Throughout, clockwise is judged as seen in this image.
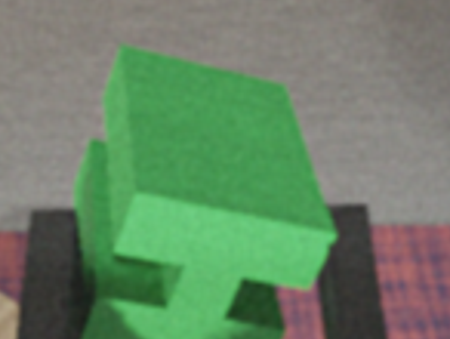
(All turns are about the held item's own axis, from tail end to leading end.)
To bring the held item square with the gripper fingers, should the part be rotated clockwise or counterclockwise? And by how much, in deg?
Counterclockwise, 19°
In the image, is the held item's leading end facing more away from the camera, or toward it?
Away
